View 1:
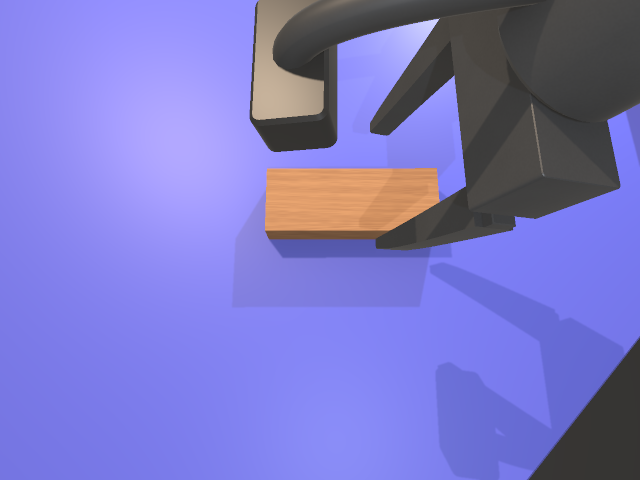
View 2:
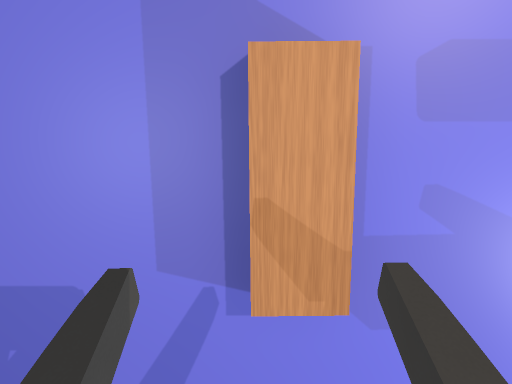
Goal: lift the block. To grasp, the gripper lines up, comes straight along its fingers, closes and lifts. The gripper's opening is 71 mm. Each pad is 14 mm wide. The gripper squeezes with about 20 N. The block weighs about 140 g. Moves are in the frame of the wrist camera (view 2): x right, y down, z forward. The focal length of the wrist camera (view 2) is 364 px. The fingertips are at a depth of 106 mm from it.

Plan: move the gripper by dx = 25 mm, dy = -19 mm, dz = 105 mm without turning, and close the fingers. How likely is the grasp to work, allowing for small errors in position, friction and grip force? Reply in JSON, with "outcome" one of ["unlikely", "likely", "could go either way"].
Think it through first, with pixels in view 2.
Open fingertips: (239, 204) and (361, 201)
Their height above the table: 12 mm
Way in: clear.
The fingers overlap it by 21 mm from their tips.
Width at the pads: 54 mm
Once gripped, the pads press on it head-on.
Weight: about 140 g
Center of mass: (298, 183)
The pads can hold that.
Answer: {"outcome": "likely"}
